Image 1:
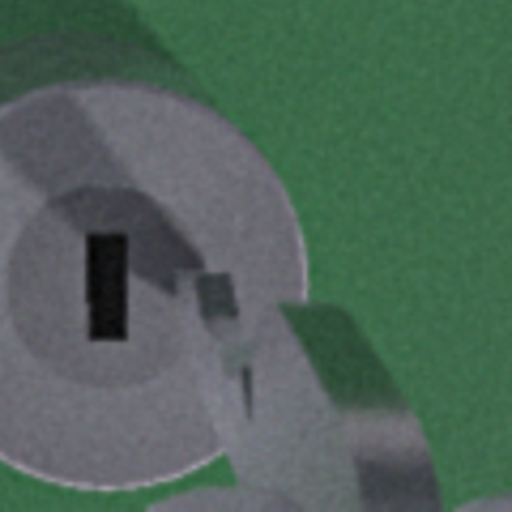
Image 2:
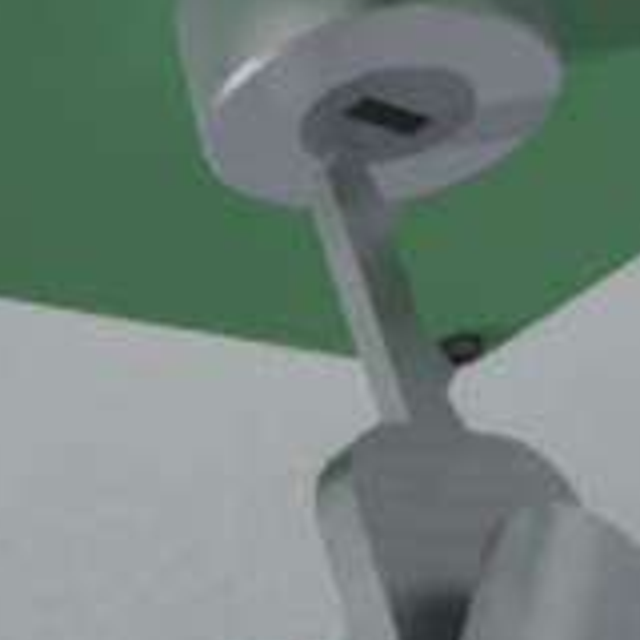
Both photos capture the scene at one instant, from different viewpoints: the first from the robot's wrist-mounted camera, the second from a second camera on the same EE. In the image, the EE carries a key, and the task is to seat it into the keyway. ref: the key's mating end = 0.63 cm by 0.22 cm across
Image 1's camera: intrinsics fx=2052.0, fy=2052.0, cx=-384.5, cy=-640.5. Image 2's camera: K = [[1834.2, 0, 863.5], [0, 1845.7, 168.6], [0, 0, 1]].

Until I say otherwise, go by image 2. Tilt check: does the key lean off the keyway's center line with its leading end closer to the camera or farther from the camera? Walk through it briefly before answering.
Leading end at (338, 158)
30 mm back along its center line: (469, 539)
If it were straight, that would be at (441, 557)
The difference has a component of 8.0 px closer to the camera
At about 5.0 px/mm, that's 8.0 / 5.0 = 1.6 mm
Its rear end leans asin(1.6 / 30) = 3° that way, so its leading end points farther from the camera
Answer: Farther
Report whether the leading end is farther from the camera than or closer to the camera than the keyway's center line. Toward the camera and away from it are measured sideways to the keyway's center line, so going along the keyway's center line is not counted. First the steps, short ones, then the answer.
Image 2: leading end at (338, 158), keyway at (388, 116)
Image 1: leading end at (194, 286), keyway at (107, 286)
Let g be the gap along the axis, d the offset away from image 2's camera, and s the offset to the right in image 2
s ≈ -4.0 mm
In image 2 it looks 2.0 mm out along the axis: 0.86 g + 0.52 d + 0.01 s = 2.0
In image 1 it looks 4.6 mm across the axis (right is positive): 0.93 d - 0.36 s = 4.6
Solving: g = 0.3 mm, d = 3.4 mm
Answer: Farther
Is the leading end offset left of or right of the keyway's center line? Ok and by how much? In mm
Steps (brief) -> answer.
Leading end at (338, 158), keyway at (388, 116)
Gap along the axis ≈ 0.2 mm
Pushed straight in, it lands at (337, 155)
Its miss has a component of 59.3 px left
Scale that way ≈ 14.81 px/mm
Offset = 59.3 / 14.81 = 4.0 mm
Answer: Left, 4.0 mm
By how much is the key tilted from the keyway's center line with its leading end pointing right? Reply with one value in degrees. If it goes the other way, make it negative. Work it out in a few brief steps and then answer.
Leading end at (338, 158)
30 mm back along its center line: (469, 539)
If it were straight, that would be at (441, 557)
The difference has a component of 31.9 px right
At about 16.42 px/mm, that's 31.9 / 16.42 = 1.9 mm
Its rear end leans asin(1.9 / 30) = 4° that way, so its leading end points left
Answer: -4
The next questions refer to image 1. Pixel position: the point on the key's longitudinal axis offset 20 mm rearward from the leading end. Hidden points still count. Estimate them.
(272, 449)
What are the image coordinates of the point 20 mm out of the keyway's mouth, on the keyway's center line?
(200, 450)
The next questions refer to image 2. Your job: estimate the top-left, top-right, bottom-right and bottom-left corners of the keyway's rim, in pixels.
(340, 114), (366, 95), (435, 118), (410, 136)
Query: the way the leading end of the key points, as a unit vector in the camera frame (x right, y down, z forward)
[-0.40, -0.80, 0.45]
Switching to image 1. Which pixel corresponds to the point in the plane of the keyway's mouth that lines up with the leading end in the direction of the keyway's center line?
(193, 284)
